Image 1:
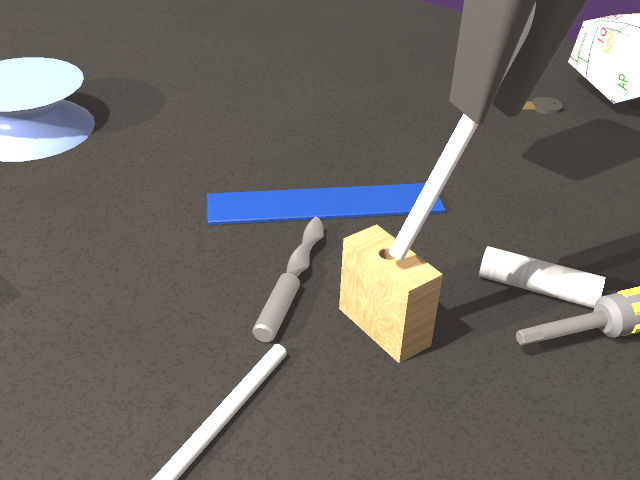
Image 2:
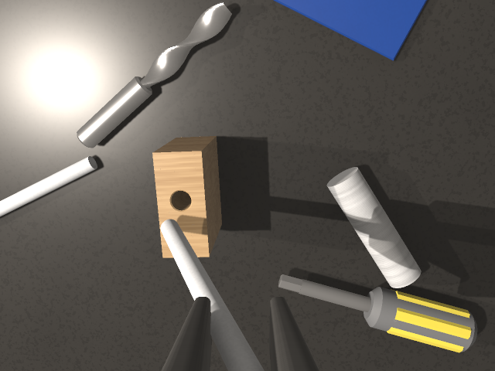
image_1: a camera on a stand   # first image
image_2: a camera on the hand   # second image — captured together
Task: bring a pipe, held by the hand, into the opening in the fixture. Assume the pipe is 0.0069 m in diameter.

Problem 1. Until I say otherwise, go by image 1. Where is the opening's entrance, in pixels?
(388, 253)

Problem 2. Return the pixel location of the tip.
(396, 255)

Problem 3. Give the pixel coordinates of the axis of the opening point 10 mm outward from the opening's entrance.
(390, 234)

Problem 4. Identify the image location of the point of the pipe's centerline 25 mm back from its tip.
(424, 204)

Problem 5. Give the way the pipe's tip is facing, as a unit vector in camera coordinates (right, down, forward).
[-0.40, 0.83, 0.39]

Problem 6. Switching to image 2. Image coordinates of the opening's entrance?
(181, 200)

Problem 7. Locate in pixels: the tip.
(169, 227)

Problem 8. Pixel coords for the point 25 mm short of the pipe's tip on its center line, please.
(184, 255)

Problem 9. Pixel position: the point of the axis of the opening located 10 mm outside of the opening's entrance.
(175, 208)

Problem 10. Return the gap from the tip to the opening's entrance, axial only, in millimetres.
6.3

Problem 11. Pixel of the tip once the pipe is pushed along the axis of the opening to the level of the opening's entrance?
(173, 222)

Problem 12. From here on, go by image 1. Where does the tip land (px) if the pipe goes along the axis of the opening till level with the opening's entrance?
(395, 267)

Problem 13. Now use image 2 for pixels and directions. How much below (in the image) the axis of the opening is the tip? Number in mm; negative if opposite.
+8.8

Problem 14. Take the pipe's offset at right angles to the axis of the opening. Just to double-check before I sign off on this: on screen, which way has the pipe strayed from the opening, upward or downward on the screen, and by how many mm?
Downward, 8.8 mm

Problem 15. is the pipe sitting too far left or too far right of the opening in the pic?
too far left

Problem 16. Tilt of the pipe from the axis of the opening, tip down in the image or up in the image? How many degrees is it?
4° up

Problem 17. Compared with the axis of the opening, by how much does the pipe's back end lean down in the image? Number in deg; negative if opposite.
+4

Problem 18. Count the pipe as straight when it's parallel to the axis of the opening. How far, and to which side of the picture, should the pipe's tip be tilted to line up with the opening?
24° to the right

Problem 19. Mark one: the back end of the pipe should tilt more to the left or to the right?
left

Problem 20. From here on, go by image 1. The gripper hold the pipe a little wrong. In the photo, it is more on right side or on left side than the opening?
Right side
